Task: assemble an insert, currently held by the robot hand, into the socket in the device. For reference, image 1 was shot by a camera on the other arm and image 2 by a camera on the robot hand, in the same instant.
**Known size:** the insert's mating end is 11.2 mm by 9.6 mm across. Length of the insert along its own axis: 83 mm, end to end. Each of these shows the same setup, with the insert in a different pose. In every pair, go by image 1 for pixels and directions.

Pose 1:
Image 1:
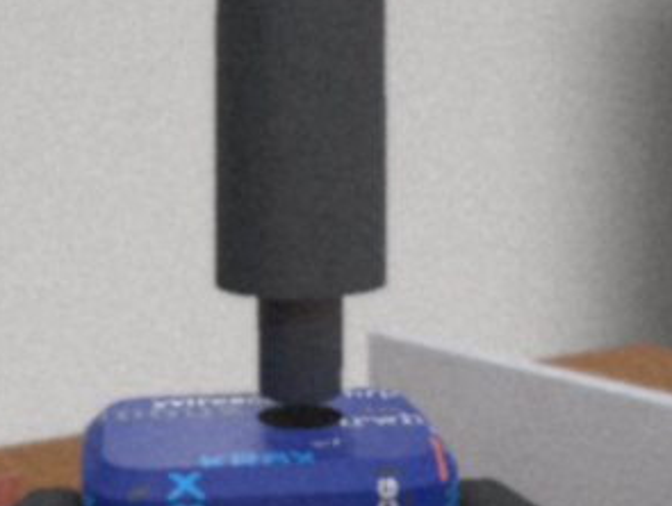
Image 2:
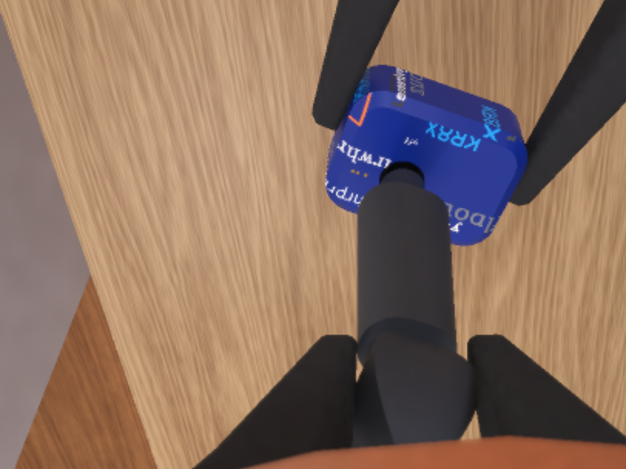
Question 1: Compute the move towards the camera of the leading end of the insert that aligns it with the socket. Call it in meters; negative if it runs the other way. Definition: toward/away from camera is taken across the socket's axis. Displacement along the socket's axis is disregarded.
0.000

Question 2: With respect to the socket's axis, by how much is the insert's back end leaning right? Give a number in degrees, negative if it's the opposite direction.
0

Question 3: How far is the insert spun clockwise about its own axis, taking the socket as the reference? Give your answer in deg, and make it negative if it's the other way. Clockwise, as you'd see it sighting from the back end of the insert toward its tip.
0

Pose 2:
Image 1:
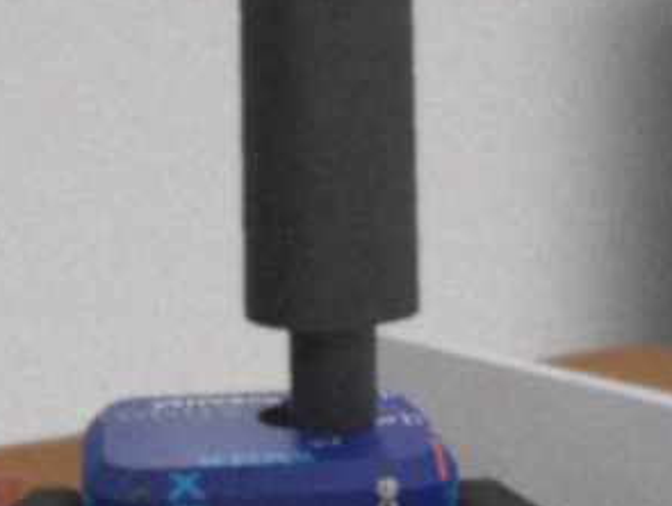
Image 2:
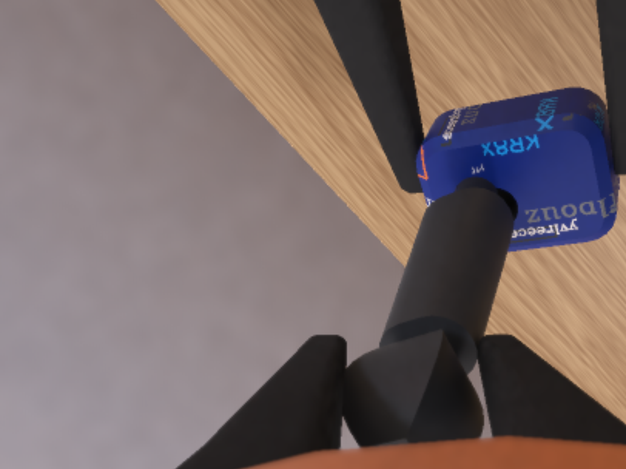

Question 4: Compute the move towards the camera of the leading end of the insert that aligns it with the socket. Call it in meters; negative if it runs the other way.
-0.003

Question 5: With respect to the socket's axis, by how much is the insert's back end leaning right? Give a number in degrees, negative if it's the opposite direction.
-1

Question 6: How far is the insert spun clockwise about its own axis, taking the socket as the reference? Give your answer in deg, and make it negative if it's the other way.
-11
